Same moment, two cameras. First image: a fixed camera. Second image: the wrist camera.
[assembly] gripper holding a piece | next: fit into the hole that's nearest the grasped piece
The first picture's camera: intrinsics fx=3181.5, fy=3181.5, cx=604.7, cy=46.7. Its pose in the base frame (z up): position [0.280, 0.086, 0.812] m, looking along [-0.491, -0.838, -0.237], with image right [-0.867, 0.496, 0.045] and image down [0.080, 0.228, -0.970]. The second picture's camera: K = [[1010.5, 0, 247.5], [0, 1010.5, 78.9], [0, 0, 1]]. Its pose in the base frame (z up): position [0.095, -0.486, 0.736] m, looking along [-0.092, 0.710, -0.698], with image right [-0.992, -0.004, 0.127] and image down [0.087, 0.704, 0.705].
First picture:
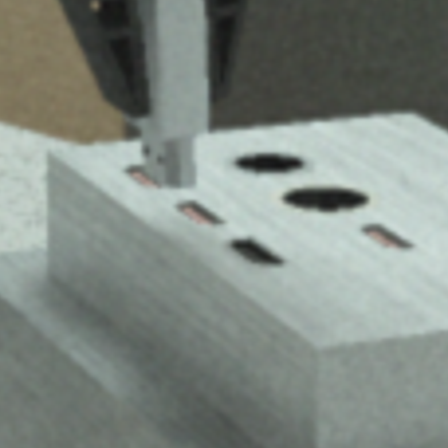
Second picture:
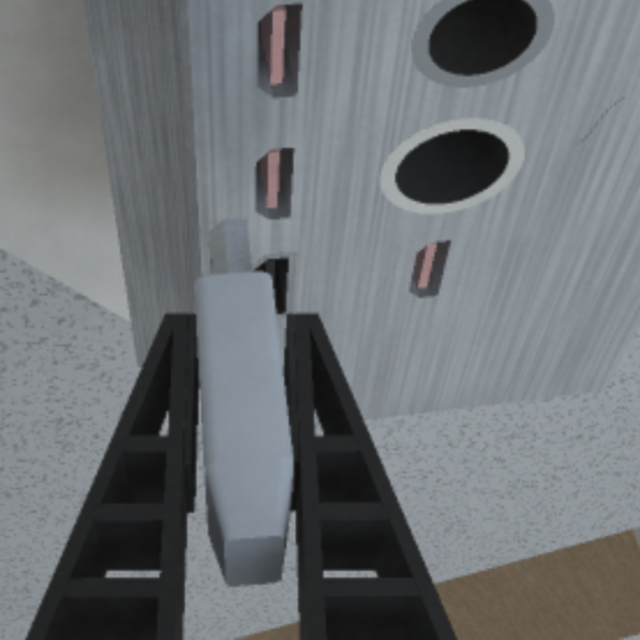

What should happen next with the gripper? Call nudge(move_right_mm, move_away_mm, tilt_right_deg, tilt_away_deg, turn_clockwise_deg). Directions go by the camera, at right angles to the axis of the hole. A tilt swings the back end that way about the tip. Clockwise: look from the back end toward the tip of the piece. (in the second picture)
nudge(7.0, -2.0, 2, 1, 0)
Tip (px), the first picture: [167, 178]
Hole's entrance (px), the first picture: [198, 213]
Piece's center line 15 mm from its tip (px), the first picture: [163, 90]
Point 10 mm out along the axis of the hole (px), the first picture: [199, 155]
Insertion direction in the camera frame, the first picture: [-0.05, 0.97, 0.24]
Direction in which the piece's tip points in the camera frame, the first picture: [0.00, 0.97, 0.25]
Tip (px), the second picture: [228, 252]
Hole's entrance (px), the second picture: [273, 185]
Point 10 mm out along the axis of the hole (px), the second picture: [286, 250]
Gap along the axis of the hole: 0.75 cm
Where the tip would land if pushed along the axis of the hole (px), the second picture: [221, 204]
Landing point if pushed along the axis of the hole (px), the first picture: [166, 222]
